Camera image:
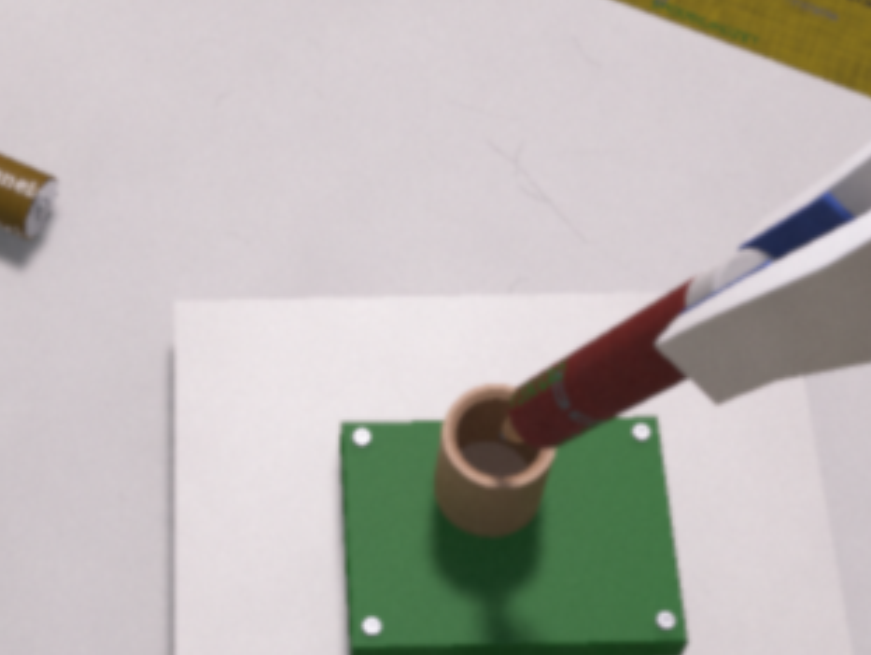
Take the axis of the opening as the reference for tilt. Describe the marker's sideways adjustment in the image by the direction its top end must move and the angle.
Left, 17.5°
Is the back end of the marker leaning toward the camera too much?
Yes
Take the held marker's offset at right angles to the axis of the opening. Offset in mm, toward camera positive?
4.8 mm
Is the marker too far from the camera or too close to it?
Too close to the camera, by 4.8 mm.
